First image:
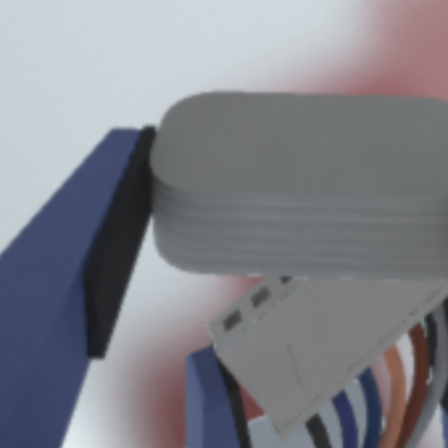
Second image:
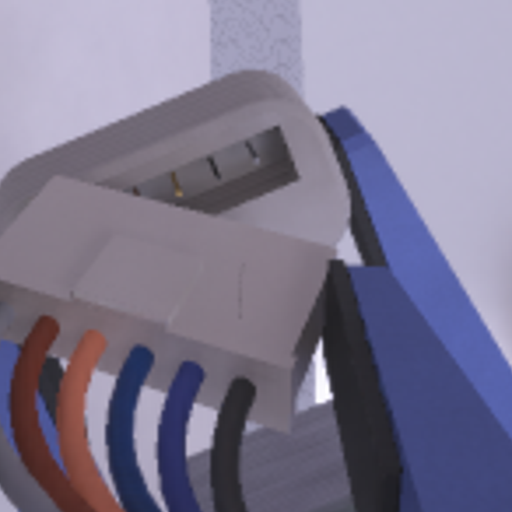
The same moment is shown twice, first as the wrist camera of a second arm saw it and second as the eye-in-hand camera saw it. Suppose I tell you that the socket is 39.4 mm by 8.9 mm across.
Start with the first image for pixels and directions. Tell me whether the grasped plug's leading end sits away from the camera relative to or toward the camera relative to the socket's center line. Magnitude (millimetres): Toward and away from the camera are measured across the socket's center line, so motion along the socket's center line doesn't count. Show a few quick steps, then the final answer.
The first image: leading end at [302, 261], socket at [318, 203]
The second image: leading end at [190, 235], socket at [161, 206]
Let g be the gap along the axis, d the offset away from the first image's camera, and s the offset to the right in the first image
s ≈ -2.6 mm
In the first image it looks 9.5 mm out along the axis: 0.78 g - 0.63 d - 0.01 s = 9.5
In the second image it looks 4.6 mm out along the axis: 0.42 g - 0.9 d + 0.09 s = 4.6
Solving: g = 12.5 mm, d = 0.5 mm
Answer: away, 0.5 mm

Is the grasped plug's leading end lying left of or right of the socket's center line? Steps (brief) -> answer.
Leading end at [302, 261], socket at [318, 203]
Gap along the axis ≈ 12.8 mm
Pushed straight in, it lands at [303, 200]
Its miss has a component of 15.7 px left
Scale that way ≈ 5.95 px/mm
Offset = 15.7 / 5.95 = 2.6 mm
Answer: left

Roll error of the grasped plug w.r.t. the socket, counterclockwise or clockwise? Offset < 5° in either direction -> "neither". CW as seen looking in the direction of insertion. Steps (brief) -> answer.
Across its leading end, its midline runs from [210, 338] to [389, 188]
Matched to the socket, that would run from [209, 307] to [399, 213]
So it's rolled about 22° clockwise
Answer: clockwise

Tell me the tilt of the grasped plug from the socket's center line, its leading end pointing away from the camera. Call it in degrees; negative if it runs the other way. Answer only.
1

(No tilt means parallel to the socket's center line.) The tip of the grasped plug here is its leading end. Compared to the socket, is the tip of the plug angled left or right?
Left.

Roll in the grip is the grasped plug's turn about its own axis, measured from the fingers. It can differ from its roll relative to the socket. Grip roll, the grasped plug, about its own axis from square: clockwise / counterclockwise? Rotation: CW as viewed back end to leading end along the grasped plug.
counterclockwise
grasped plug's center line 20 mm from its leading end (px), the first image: [362, 339]
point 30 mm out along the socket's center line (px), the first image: [315, 341]
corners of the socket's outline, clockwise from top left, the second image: [18, 234], [279, 124], [300, 179], [43, 288]
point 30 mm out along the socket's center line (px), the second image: [193, 315]
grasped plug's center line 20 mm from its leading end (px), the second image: [124, 339]
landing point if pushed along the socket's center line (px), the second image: [177, 195]
